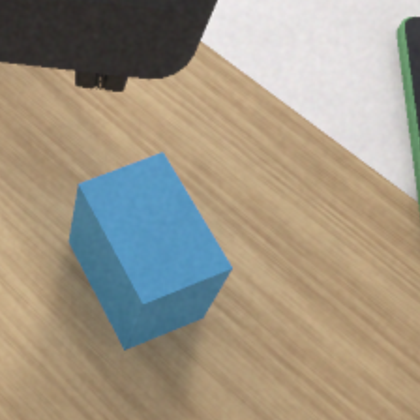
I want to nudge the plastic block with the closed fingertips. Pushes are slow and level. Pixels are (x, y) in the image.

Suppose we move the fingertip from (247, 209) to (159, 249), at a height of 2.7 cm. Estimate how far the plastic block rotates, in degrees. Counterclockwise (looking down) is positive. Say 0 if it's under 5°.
0
